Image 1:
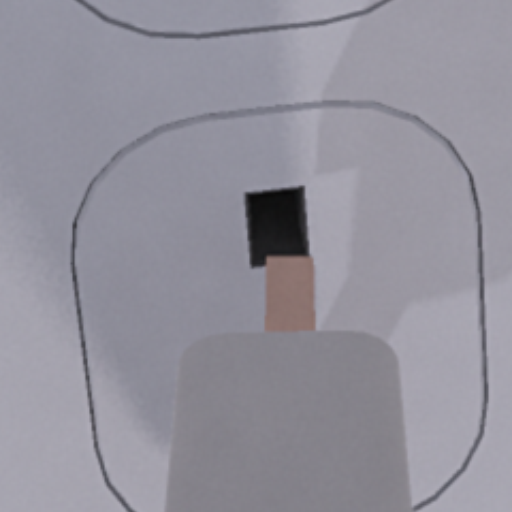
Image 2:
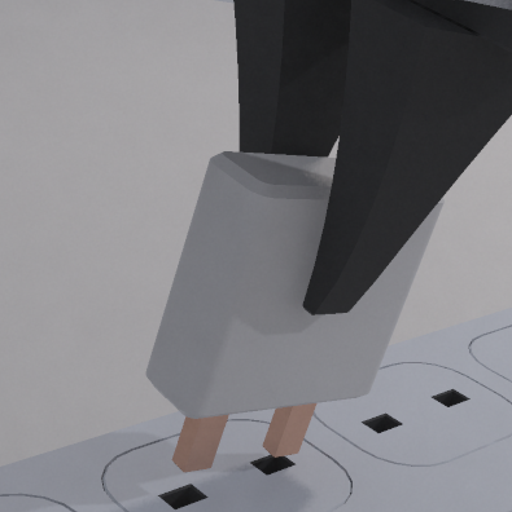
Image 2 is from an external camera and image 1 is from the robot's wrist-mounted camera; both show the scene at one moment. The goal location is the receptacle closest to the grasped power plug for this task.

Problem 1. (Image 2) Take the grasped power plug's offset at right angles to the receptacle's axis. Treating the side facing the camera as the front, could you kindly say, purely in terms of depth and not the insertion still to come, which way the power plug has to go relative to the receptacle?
Toward the front
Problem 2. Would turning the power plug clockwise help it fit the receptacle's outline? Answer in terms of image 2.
No.
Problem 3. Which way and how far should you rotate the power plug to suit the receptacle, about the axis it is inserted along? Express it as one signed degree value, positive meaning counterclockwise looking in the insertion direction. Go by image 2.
+2°
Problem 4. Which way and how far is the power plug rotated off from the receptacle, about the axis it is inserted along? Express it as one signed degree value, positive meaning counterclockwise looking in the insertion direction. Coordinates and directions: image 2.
-2°
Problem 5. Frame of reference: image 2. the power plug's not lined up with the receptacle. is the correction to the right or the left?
to the left
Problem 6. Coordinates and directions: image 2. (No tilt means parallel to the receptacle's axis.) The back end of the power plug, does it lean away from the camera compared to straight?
Yes
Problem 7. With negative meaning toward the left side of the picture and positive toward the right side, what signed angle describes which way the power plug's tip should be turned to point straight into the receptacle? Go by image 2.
+11°
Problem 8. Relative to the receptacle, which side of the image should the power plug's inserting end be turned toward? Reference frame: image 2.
Right
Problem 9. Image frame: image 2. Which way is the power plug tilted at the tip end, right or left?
Left
